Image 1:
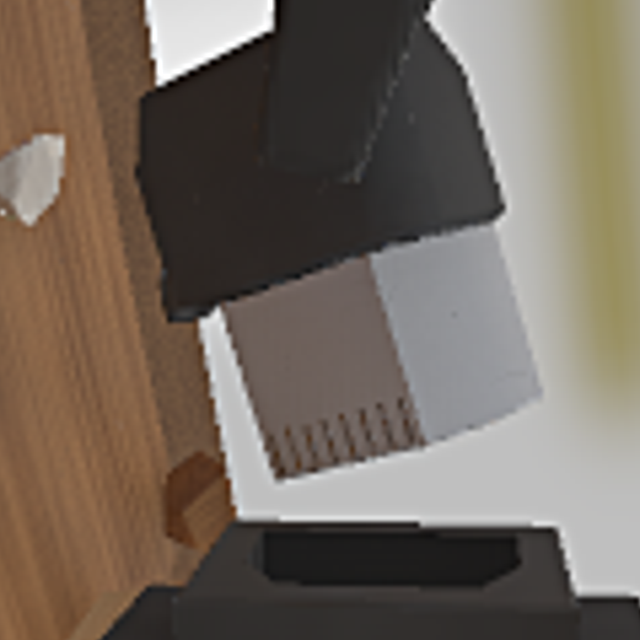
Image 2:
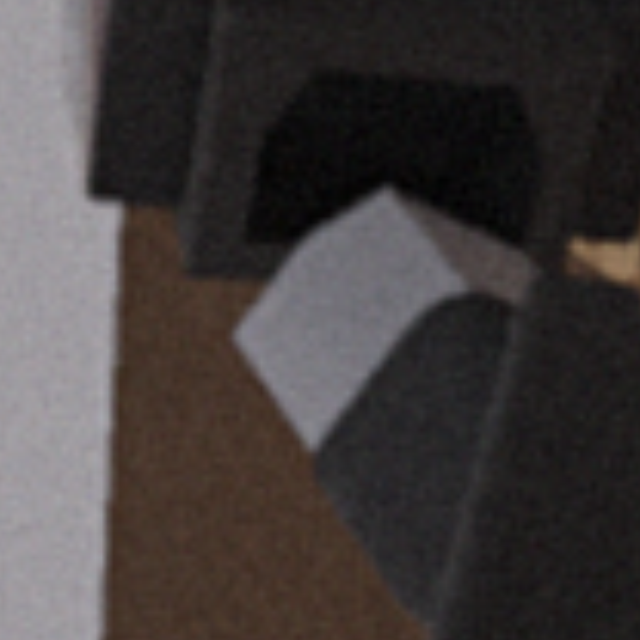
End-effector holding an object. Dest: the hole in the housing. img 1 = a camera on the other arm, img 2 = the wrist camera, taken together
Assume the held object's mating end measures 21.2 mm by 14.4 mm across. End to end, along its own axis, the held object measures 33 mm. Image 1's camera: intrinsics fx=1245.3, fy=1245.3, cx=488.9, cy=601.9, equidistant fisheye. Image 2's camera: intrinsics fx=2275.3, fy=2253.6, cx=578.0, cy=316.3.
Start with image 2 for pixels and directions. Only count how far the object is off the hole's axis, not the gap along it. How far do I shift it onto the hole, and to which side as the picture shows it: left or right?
3 mm to the right
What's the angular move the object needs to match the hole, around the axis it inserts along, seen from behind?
28 degrees counterclockwise
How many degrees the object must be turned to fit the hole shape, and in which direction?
28° counterclockwise
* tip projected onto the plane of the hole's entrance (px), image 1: (394, 534)
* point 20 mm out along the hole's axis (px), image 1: (386, 300)
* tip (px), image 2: (397, 298)
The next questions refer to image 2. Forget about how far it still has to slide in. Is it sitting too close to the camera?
No
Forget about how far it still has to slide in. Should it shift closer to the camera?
Yes
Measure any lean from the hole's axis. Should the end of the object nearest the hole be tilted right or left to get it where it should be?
right
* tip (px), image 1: (395, 442)
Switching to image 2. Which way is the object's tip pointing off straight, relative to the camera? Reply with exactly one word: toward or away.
toward
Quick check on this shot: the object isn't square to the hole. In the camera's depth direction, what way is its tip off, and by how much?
Toward the camera, 12°
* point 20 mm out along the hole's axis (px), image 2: (451, 307)
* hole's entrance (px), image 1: (383, 557)
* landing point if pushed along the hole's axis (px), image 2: (380, 245)
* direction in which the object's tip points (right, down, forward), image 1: [0.28, 0.93, 0.24]
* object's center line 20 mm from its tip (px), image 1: (323, 208)
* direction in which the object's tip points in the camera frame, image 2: [-0.49, -0.58, 0.65]
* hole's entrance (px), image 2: (402, 167)
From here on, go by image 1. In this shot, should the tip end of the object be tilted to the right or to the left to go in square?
It should be tilted to the left.
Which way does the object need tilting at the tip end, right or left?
Left
